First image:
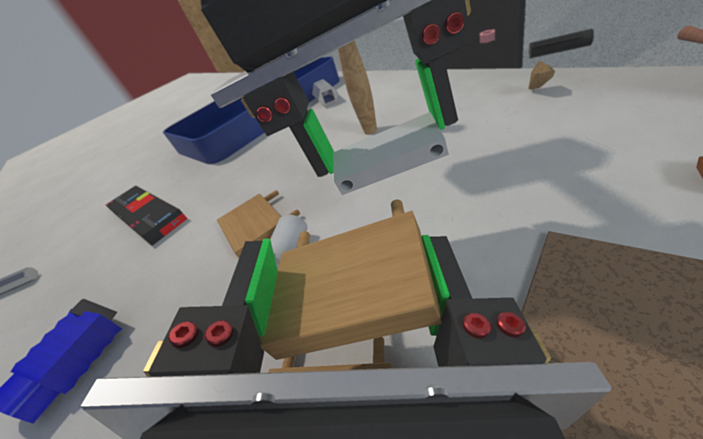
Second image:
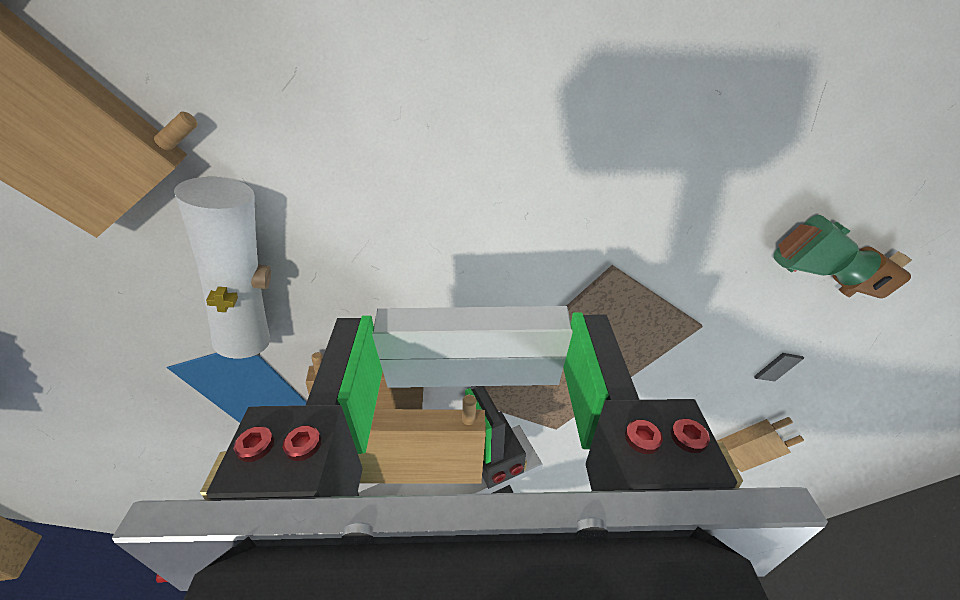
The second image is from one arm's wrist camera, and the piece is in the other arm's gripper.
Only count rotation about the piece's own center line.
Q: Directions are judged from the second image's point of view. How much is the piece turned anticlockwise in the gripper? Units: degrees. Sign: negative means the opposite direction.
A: -23
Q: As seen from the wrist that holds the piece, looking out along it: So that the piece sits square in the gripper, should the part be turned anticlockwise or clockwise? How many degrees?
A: 23° clockwise
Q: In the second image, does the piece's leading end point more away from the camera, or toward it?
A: toward
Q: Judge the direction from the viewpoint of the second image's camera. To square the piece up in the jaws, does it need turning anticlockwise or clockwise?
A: anticlockwise
